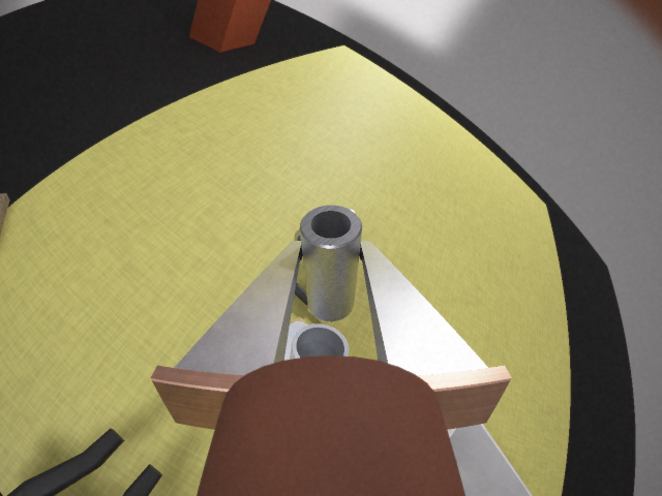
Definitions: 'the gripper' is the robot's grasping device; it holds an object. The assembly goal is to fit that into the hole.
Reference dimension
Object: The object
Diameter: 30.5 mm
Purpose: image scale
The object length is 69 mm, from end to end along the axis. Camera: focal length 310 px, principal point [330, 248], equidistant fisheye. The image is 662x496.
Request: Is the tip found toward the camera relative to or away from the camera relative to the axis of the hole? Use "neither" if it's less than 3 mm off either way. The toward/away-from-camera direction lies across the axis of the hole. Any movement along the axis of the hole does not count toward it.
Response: away
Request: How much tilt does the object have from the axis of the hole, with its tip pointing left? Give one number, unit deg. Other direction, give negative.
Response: -8
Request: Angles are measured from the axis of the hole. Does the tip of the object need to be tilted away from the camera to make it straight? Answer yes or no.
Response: no
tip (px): [331, 301]
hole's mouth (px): [320, 346]
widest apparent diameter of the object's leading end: 46 px
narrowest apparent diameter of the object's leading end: 39 px
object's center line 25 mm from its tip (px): [331, 278]
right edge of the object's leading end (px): [353, 305]
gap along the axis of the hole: 33.0 mm
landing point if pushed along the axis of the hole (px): [323, 329]
